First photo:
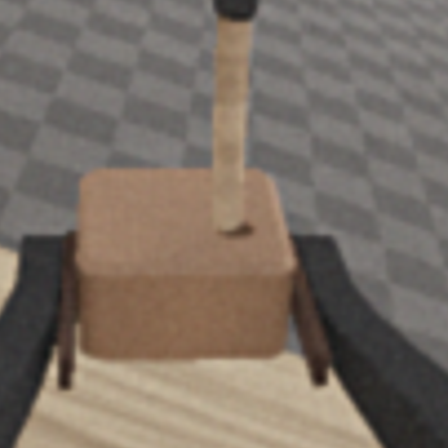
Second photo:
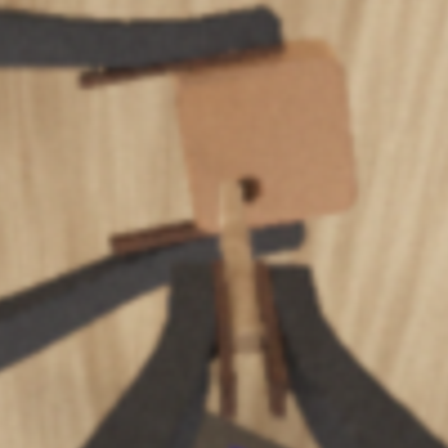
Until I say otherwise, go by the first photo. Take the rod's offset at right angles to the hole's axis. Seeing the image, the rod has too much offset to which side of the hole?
The left

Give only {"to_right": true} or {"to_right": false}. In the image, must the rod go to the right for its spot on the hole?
{"to_right": true}

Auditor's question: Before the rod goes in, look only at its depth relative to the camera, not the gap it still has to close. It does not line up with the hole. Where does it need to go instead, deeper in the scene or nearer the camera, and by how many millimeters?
Deeper in the scene, 4 mm
